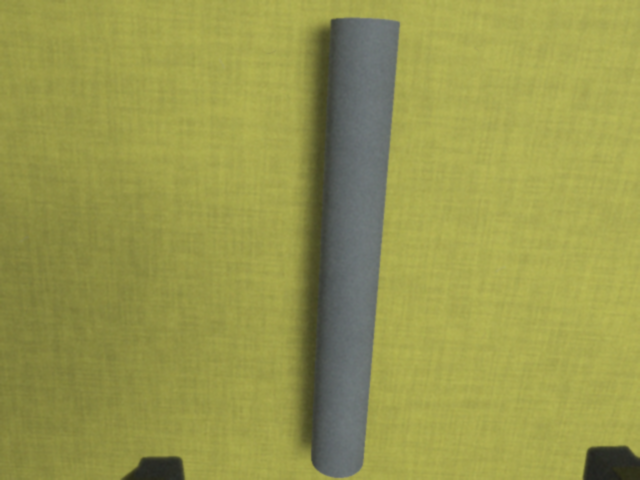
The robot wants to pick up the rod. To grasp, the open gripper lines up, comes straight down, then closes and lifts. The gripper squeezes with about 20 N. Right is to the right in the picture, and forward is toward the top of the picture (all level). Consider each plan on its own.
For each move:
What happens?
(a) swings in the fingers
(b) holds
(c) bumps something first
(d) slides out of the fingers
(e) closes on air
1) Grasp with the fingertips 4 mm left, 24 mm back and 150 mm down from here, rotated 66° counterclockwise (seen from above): c
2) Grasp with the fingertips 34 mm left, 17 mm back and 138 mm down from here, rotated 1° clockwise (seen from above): c
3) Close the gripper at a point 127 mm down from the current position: e
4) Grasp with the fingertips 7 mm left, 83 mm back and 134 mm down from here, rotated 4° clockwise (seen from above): d
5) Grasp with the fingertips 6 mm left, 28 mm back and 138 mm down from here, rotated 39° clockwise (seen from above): d
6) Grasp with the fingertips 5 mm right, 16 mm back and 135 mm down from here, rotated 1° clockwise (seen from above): d
